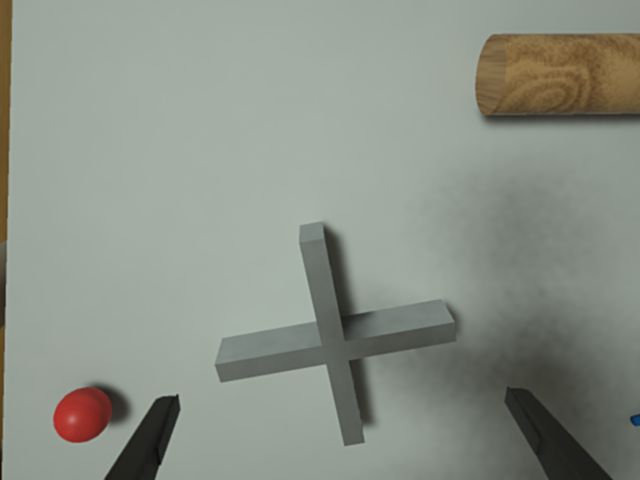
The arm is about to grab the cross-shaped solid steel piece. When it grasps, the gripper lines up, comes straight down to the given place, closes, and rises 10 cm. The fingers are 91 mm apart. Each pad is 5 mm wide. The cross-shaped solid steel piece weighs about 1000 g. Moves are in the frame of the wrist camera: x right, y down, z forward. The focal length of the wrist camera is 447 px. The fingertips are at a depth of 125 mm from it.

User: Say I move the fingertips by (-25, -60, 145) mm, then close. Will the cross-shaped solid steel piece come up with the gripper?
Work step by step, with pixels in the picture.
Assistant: Open fingertips: (214, 214) and (365, 212)
Their height above the table: 10 mm
Way in: clear.
Between the pads: nothing. They close 6 mm to the side of it.
Answer: No.
